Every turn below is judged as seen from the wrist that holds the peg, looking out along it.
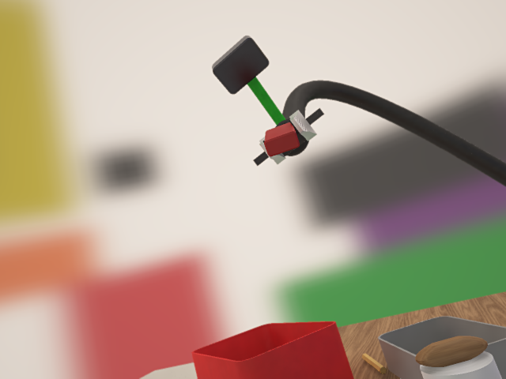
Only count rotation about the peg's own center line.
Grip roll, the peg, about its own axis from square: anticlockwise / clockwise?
Anticlockwise
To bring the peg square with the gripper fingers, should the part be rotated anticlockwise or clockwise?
Clockwise
